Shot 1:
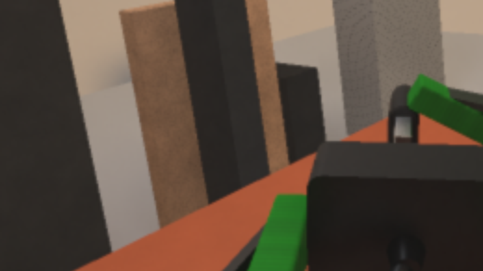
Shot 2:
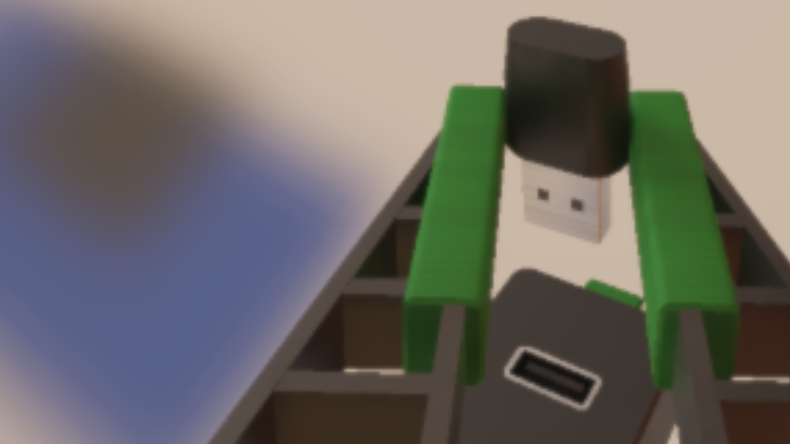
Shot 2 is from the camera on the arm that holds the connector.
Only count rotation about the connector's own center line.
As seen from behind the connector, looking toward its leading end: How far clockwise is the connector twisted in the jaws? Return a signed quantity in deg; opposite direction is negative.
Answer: +26
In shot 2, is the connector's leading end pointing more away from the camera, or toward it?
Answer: Away
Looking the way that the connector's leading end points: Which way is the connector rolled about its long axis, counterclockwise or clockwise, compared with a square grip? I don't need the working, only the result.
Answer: Clockwise
